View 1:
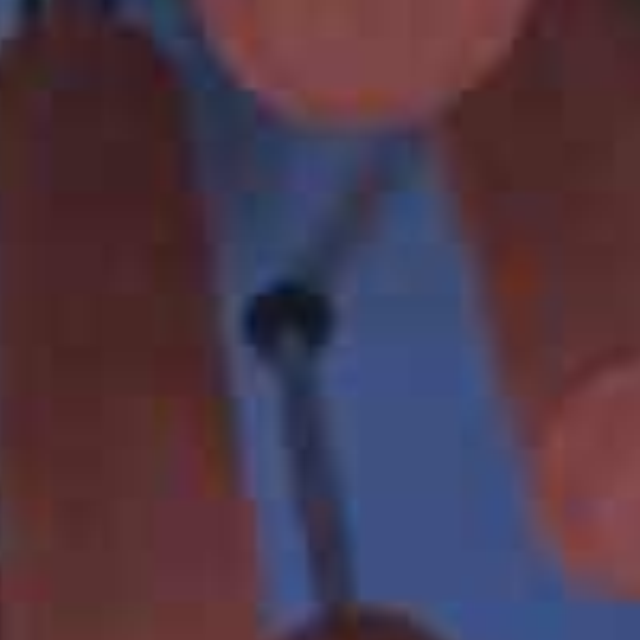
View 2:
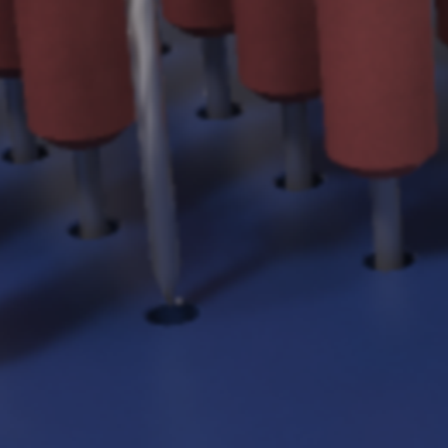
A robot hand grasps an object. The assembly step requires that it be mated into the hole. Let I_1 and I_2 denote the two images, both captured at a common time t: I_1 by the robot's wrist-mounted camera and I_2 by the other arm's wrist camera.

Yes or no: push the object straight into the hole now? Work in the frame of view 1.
Yes. It's lined up and straight, so slide it straight in.
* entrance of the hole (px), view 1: (289, 324)
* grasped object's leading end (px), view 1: (286, 327)
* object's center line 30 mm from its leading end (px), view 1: (339, 615)
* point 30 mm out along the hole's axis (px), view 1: (343, 610)
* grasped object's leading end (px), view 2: (169, 304)
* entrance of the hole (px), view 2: (172, 312)
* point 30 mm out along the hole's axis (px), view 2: (145, 35)
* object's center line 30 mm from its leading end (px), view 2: (142, 26)
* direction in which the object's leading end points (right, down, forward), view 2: [0.04, 0.92, 0.39]
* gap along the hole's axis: 0.8 mm
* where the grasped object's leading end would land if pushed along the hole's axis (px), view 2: (170, 311)
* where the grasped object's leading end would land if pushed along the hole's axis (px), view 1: (284, 320)
